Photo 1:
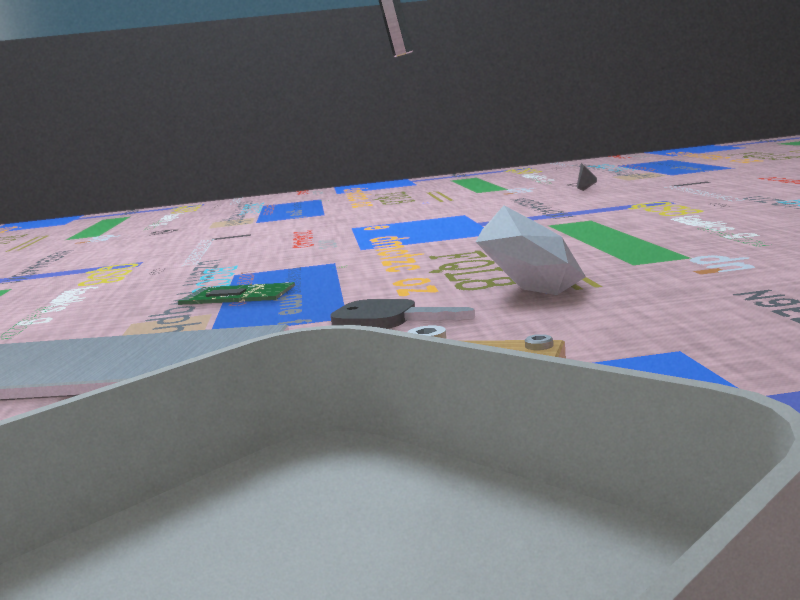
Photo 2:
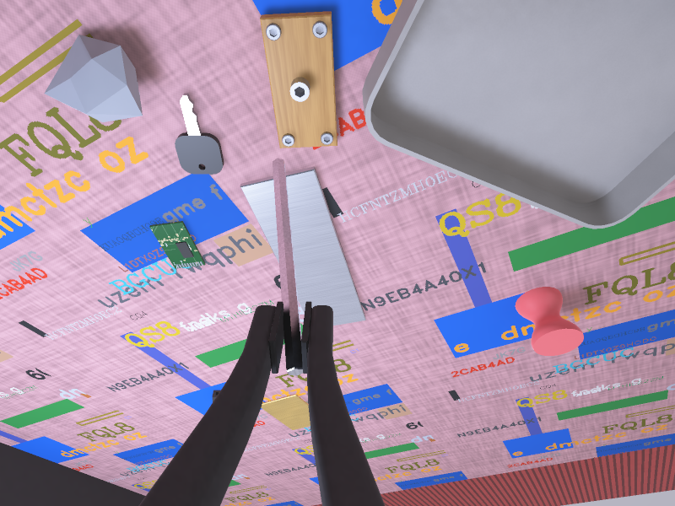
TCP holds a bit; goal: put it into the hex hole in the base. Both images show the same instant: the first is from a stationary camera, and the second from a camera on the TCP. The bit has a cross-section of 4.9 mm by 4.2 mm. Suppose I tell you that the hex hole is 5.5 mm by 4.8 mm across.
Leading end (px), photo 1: (403, 54)
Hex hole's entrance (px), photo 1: (426, 330)
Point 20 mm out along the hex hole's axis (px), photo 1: (418, 249)
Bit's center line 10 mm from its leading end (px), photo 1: (391, 9)
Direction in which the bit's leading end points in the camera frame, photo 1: [0.27, 0.91, 0.30]
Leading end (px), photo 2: (278, 162)
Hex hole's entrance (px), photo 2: (299, 92)
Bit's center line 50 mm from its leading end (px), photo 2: (287, 270)
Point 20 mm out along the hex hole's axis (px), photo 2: (297, 109)
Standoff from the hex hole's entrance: 64.6 mm
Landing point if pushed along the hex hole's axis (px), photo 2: (291, 93)
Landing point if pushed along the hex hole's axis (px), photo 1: (429, 326)
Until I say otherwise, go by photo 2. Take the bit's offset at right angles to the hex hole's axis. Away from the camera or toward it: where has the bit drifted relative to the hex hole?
Away from it
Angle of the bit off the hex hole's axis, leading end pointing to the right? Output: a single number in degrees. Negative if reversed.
-9
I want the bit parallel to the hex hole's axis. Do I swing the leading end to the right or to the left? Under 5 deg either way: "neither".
Right
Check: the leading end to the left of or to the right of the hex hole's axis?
Left
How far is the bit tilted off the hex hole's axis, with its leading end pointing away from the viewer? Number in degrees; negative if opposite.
-6
